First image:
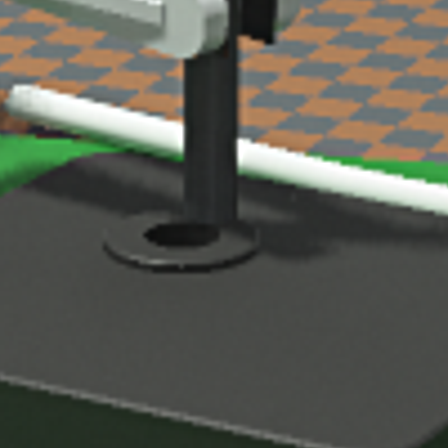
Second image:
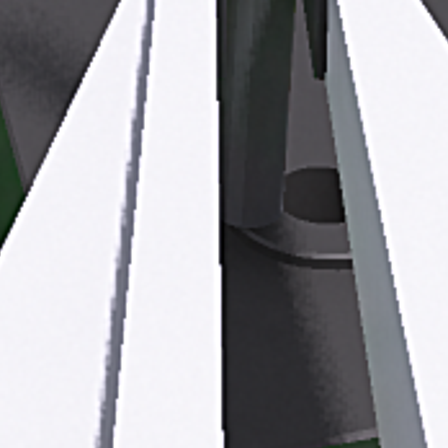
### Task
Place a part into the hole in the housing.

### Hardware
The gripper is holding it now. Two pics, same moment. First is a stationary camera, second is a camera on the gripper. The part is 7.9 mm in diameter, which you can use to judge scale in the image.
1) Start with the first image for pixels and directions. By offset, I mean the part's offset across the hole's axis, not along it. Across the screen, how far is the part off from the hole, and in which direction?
3.9 mm to the right
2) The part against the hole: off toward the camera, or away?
away
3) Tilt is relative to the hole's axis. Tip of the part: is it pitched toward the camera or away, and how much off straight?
Away, 3°
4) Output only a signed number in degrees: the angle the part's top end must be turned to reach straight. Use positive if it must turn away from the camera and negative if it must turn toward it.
3
